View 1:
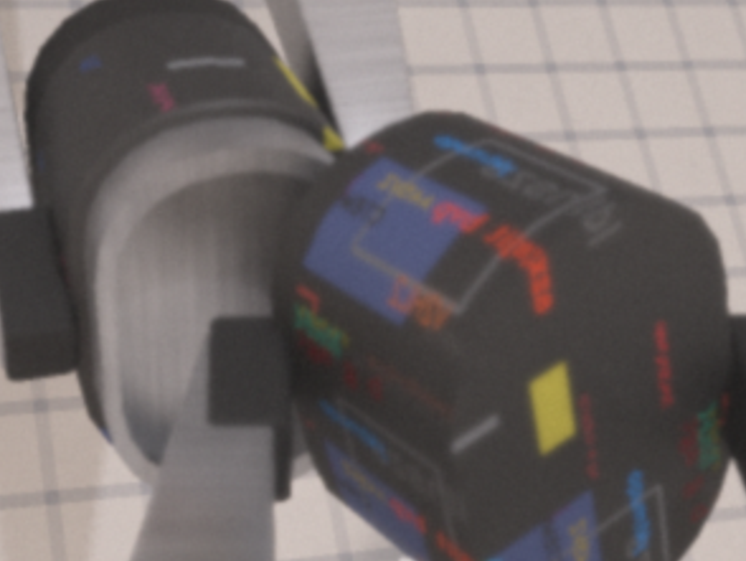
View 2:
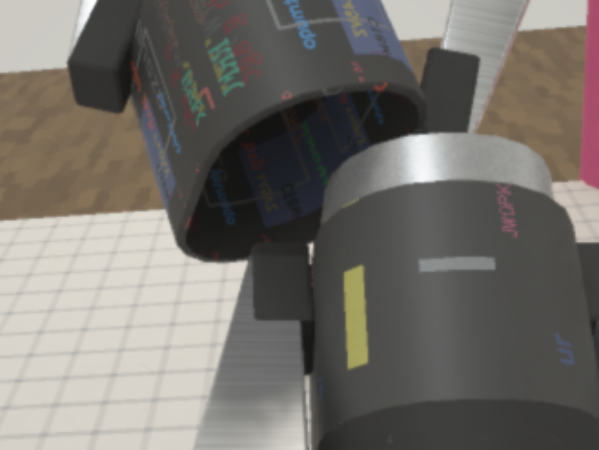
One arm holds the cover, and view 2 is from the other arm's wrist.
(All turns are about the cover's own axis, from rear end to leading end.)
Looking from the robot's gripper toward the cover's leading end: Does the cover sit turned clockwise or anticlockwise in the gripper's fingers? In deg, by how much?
Anticlockwise, 16 deg
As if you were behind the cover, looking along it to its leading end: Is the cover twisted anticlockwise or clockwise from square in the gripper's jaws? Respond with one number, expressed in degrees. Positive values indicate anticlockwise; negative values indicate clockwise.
16
